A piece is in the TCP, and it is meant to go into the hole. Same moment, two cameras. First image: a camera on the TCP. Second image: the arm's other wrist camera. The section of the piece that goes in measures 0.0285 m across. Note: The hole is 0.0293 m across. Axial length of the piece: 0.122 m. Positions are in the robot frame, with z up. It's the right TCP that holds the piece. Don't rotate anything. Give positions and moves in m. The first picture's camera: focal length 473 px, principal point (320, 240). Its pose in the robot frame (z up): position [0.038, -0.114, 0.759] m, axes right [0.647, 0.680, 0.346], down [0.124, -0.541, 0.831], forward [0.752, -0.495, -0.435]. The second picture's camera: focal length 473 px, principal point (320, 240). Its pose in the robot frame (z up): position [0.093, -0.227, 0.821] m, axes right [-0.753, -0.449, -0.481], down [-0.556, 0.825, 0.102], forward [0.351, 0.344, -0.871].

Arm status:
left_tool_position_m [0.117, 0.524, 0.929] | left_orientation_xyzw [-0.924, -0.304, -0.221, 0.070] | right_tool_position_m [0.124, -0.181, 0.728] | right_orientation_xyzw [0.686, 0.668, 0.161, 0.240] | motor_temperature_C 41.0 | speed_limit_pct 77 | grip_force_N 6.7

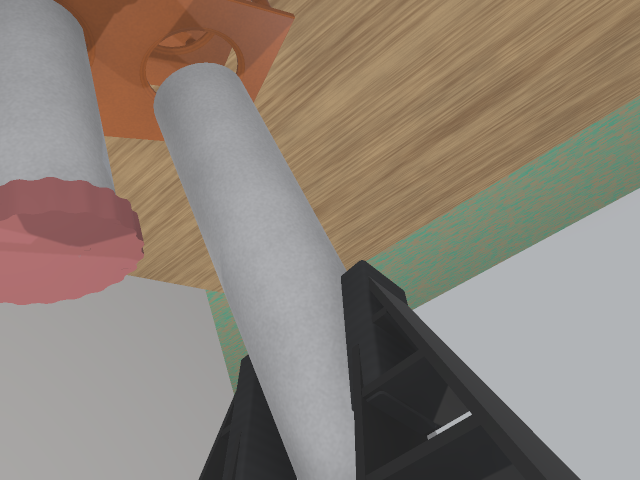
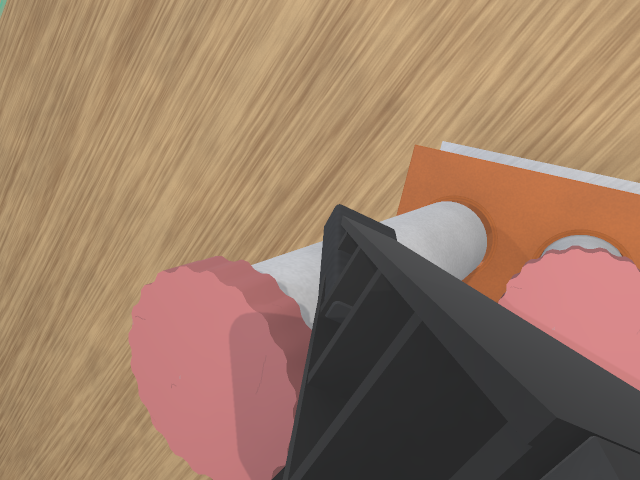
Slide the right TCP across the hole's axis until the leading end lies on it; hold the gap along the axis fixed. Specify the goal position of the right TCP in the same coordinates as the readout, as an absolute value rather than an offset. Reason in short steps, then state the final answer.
Now at [0.124, -0.181, 0.728]
Move by [0.000, 0.001, 0.000]
x: 0.124 + 0.000 = 0.124
y: -0.181 + 0.001 = -0.180
z: 0.728 + 0.000 = 0.728
Answer: [0.124, -0.180, 0.728]
